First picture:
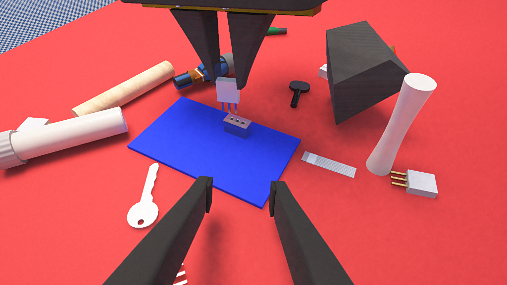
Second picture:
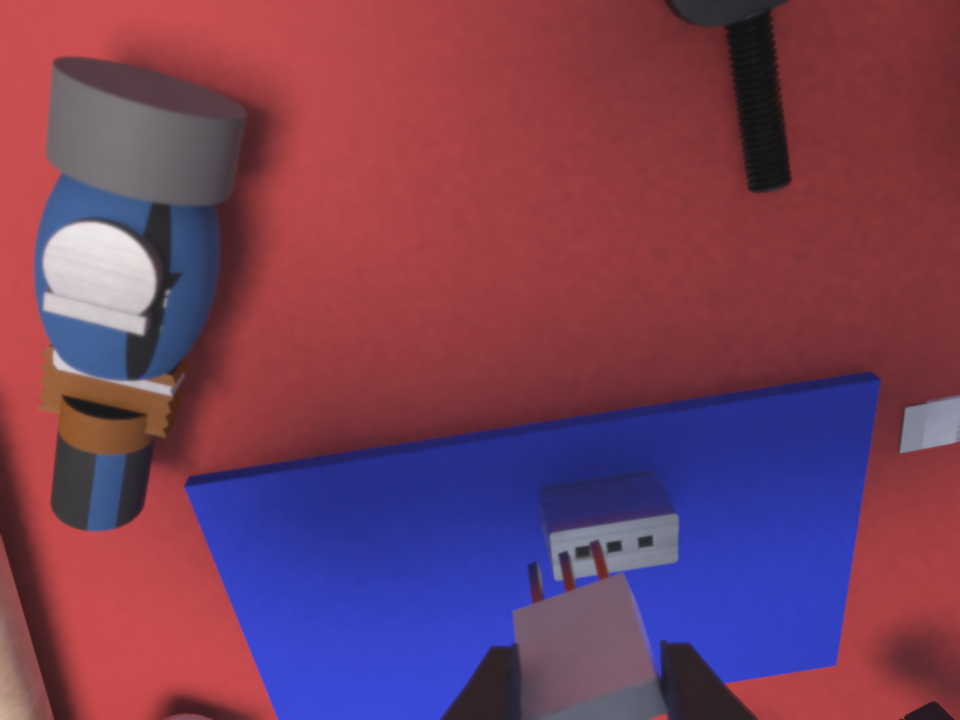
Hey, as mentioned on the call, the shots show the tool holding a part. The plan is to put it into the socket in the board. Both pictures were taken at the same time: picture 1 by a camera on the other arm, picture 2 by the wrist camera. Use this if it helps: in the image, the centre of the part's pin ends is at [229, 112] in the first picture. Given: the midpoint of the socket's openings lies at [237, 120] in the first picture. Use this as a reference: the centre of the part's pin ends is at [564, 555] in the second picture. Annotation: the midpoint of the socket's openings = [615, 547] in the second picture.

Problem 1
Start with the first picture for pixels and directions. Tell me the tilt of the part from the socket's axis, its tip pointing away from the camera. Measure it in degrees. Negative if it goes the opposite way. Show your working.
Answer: If it were straight, the part would be seen about 49° from end-on
It's seen about 54° from end-on
Its back end leans 54 - 49 = 5° away from the camera, so its tip points towards the camera
Final answer: -5
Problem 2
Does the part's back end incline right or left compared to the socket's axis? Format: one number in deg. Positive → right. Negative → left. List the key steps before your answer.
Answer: Tip at [229, 112]
20 mm back along its center line: [228, 90]
If it were straight, that would be at [228, 91]
The difference has a component of 0.1 px left
At about 1.36 px/mm, that's 0.1 / 1.36 = 0.1 mm
Its back end leans asin(0.1 / 20) = 0° that way
Final answer: 0
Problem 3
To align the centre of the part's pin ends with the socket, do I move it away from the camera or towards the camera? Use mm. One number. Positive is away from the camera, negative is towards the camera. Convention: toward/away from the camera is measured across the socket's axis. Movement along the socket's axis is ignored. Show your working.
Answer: The first picture: tip at [229, 112], socket at [237, 120]
The second picture: tip at [564, 555], socket at [615, 547]
Let g be the gap along the axis, d the offset away from the first picture's camera, and s the offset to the right in the first picture
s ≈ -5.7 mm
In the first picture it looks 6.9 mm out along the axis: 0.74 g + 0.68 d + 0.01 s = 6.9
In the second picture it looks -1.3 mm out along the axis: 0.7 g - 0.67 d - 0.23 s = -1.3
Solving: g = 3.0 mm, d = 7.0 mm
Final answer: -7.0
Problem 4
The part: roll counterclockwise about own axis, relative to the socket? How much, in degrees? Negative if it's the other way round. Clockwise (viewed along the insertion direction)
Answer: +16
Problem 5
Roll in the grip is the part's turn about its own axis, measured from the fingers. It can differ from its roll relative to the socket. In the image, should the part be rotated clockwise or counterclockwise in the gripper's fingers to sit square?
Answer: clockwise
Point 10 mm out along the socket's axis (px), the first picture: [237, 110]
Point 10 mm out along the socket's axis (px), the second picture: [632, 595]
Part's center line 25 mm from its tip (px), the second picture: [591, 690]
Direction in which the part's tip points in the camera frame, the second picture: [-0.02, -0.40, 0.92]
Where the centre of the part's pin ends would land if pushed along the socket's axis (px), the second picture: [560, 542]
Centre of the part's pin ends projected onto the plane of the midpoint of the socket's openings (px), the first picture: [229, 115]
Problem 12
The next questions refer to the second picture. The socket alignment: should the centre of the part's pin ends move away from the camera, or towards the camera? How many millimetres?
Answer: Away, 4.4 mm
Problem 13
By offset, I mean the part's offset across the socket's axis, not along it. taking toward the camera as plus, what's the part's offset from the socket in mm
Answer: +4.4 mm
